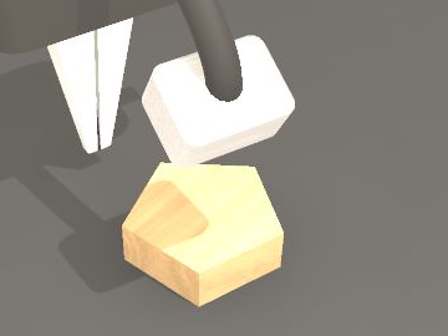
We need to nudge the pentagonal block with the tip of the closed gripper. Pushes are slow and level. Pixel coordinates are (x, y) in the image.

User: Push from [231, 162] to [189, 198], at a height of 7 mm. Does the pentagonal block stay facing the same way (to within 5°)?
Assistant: No.
